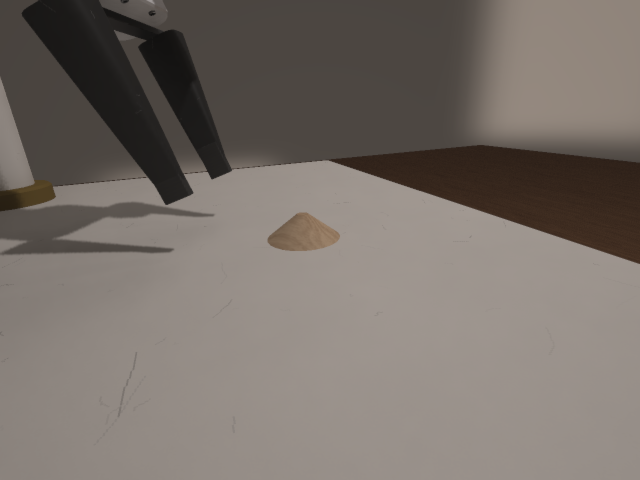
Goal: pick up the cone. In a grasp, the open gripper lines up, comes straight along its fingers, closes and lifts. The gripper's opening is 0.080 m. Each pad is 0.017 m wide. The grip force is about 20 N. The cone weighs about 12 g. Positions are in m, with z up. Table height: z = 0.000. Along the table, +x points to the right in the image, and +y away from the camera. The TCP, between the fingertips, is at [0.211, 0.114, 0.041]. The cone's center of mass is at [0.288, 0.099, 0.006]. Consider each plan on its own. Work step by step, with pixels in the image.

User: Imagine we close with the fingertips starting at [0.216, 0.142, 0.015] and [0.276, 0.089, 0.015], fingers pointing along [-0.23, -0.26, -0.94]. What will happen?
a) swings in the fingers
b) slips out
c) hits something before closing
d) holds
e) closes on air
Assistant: Open fingertips: [224, 207] and [286, 222]
Their height above the table: 0.015 m
Way in: a finger hits the cone at [301, 215].
Answer: c

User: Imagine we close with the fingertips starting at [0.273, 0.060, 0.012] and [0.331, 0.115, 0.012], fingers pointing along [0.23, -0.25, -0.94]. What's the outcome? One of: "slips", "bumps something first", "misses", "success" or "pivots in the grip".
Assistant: Open fingertips: [278, 241] and [356, 214]
Their height above the table: 0.012 m
Way in: clear.
The fingers overlap it by 0.009 m from their tips.
They meet a corner or a slope.
That's too steep for friction to hold.
Answer: slips
